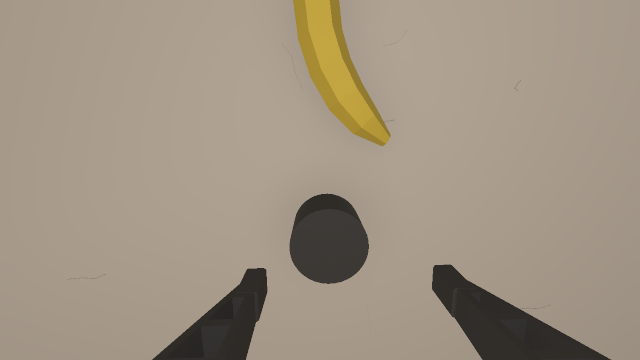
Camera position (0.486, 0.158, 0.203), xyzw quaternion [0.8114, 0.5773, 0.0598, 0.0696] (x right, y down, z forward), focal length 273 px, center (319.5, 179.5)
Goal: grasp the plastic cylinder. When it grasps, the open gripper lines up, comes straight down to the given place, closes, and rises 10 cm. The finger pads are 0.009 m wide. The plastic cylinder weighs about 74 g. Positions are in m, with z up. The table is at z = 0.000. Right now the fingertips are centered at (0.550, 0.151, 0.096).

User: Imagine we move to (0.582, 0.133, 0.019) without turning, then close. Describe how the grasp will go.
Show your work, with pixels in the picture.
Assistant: Open fingertips: (277, 267) and (374, 266)
Their height above the table: 0.019 m
Way in: clear.
The fingers overlap it by 0.023 m from their tips.
They only catch its edge, so the first finger pushes it aside.
Answer: A finger catches its edge, and pushes it aside.

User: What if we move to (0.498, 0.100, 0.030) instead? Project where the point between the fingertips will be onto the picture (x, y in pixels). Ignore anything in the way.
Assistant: (237, 177)

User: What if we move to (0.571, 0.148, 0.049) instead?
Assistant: (346, 268)

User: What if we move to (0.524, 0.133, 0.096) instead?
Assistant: (289, 239)

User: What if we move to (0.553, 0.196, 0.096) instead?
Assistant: (453, 251)
